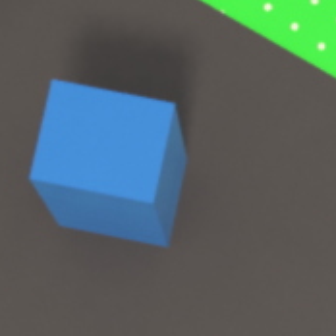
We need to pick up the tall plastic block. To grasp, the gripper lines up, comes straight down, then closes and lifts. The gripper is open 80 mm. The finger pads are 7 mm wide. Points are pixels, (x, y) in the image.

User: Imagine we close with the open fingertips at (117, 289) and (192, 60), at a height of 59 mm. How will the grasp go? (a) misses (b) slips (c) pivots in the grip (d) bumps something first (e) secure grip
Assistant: e
